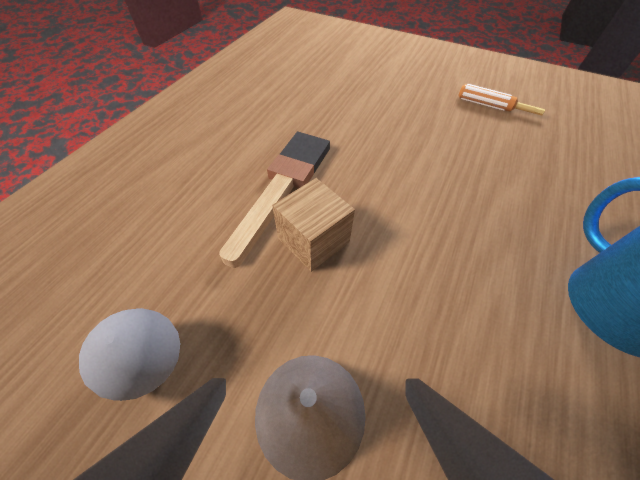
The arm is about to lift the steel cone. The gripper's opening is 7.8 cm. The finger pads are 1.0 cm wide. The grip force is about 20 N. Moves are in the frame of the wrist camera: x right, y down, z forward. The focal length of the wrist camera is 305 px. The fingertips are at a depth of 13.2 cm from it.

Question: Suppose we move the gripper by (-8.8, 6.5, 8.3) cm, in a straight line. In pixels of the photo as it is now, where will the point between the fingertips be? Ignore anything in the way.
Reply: (192, 422)

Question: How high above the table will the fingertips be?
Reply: -2.0 cm

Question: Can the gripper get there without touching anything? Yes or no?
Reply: No

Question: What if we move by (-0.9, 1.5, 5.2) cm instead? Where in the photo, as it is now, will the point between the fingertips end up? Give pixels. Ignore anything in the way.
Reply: (302, 370)

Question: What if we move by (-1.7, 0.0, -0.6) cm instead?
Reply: (274, 394)

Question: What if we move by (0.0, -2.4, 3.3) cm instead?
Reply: (316, 313)
